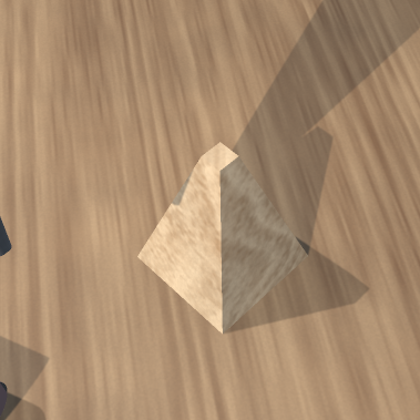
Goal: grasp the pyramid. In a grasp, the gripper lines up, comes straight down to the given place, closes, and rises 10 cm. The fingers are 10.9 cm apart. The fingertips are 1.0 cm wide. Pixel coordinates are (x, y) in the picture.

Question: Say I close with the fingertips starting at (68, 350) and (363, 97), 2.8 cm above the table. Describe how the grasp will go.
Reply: It's held firmly, and lifts cleanly.
